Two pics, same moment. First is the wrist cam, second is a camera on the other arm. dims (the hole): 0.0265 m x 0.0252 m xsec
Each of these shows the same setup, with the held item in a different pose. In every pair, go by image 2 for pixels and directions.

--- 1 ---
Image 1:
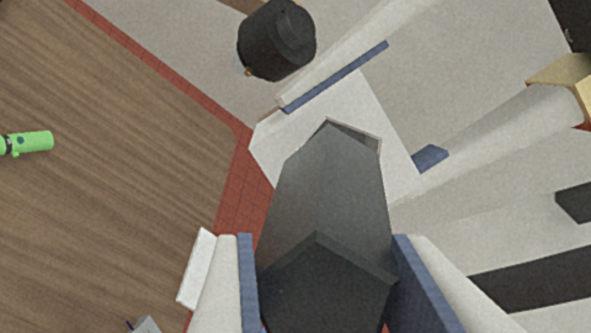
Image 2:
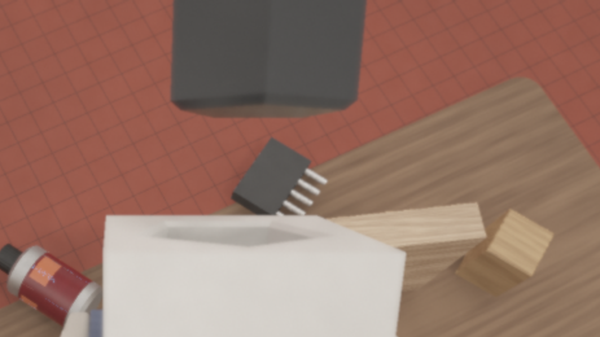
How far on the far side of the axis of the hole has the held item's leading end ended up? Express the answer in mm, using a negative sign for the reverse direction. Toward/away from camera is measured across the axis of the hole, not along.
0.9
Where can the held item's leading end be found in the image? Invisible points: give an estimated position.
(260, 112)

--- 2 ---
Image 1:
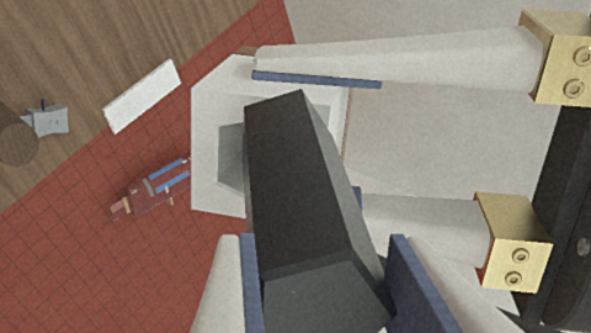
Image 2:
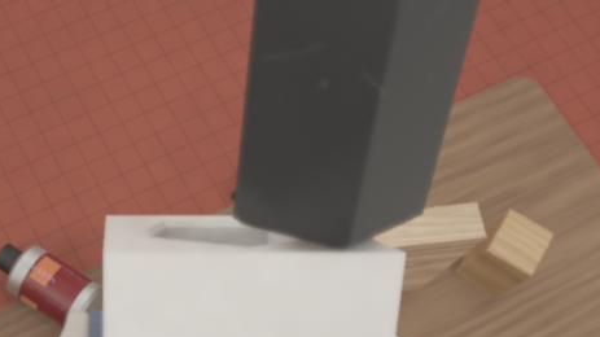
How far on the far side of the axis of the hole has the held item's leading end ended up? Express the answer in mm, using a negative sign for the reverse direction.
-5.2
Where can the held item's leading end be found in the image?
(318, 211)

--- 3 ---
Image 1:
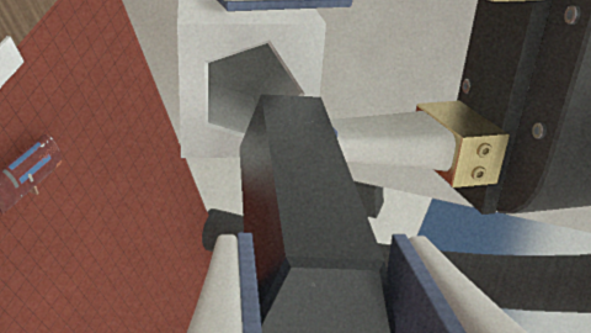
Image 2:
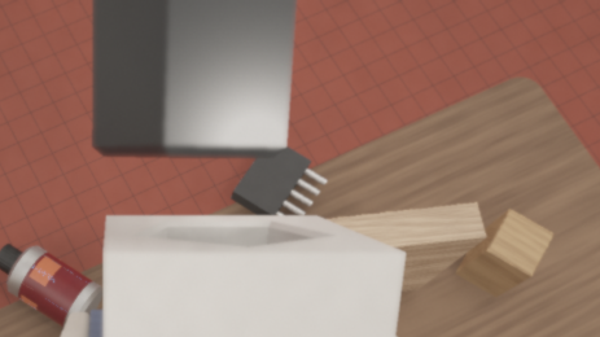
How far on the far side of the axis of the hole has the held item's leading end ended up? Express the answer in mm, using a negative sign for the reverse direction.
-9.9
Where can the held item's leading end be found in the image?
(191, 157)
